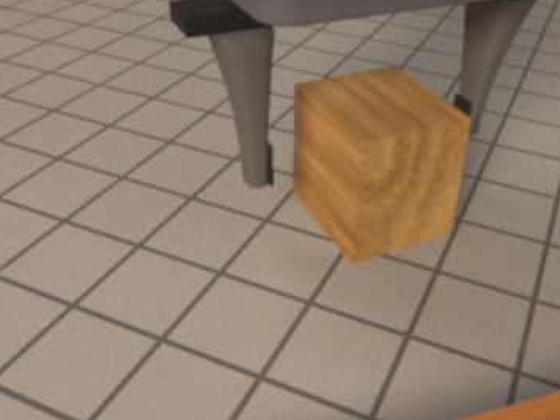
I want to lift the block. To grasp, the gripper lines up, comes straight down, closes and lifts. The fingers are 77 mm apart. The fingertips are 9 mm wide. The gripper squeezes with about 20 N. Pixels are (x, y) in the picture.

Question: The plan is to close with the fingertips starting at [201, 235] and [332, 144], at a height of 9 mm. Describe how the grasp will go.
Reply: A finger catches its edge, and pushes it aside.
